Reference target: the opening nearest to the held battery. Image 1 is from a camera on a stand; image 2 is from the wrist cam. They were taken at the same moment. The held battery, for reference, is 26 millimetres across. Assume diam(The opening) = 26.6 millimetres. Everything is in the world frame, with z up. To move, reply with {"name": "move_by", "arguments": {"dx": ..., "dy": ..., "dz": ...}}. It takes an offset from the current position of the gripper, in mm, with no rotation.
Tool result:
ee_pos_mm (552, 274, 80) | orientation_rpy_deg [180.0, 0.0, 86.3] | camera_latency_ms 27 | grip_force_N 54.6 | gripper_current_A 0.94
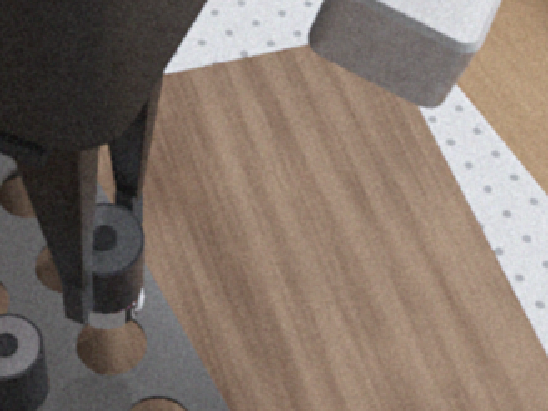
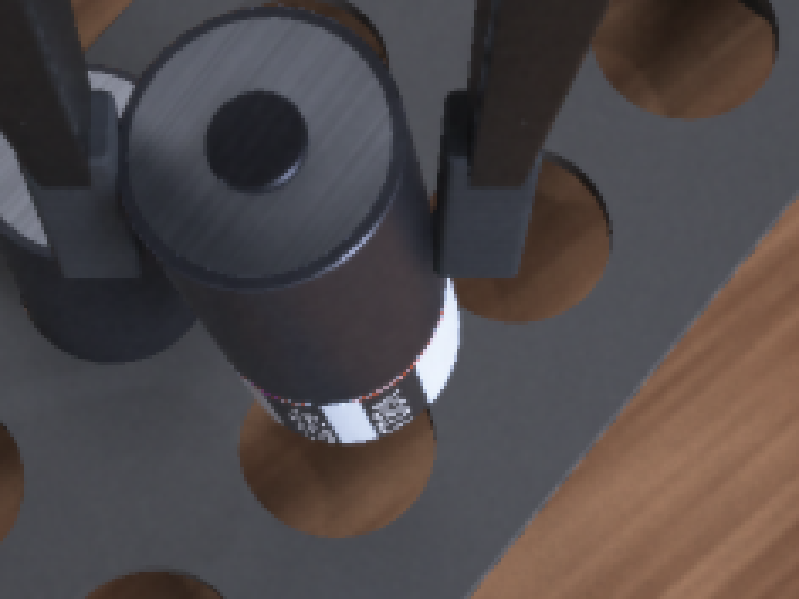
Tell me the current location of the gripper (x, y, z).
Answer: (552, 274, 80)

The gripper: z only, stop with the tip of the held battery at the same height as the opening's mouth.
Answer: {"name": "move_by", "arguments": {"dx": 0, "dy": 0, "dz": -32}}
